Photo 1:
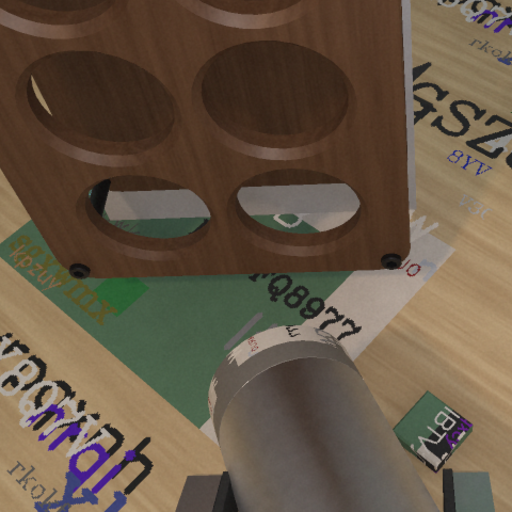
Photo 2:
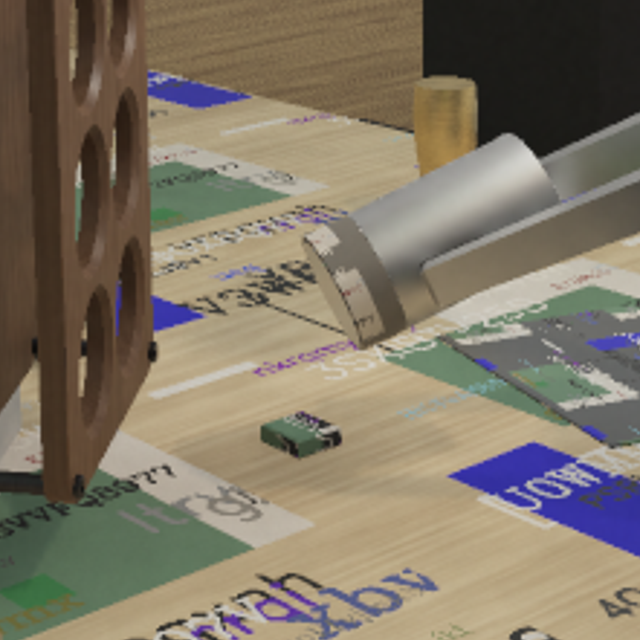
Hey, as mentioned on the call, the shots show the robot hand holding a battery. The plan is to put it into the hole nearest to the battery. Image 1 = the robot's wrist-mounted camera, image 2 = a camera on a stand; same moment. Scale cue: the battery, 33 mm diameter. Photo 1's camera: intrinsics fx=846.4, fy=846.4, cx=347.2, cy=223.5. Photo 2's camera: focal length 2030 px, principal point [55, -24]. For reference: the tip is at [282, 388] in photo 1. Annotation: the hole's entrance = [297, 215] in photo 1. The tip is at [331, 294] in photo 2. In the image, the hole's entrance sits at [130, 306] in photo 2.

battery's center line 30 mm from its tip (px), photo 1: [322, 480]
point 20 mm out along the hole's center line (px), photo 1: [293, 278]
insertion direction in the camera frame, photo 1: [0.02, -0.79, 0.61]
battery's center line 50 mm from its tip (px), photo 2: [501, 208]
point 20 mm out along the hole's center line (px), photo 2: [205, 310]
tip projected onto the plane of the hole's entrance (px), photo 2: [130, 284]
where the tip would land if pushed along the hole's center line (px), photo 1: [295, 201]

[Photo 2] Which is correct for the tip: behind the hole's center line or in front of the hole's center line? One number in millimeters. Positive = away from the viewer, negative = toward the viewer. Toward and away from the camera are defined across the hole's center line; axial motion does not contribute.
-1.7

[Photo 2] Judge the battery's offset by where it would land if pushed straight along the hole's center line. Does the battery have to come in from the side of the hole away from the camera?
No

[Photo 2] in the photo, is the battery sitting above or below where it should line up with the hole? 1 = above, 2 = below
1

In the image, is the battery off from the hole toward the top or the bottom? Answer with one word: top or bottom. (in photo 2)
top

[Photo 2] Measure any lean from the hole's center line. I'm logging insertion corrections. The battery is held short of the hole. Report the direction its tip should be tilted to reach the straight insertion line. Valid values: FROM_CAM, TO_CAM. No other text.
FROM_CAM

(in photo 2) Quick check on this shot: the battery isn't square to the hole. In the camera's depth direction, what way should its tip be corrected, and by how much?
Away from the camera, 15°
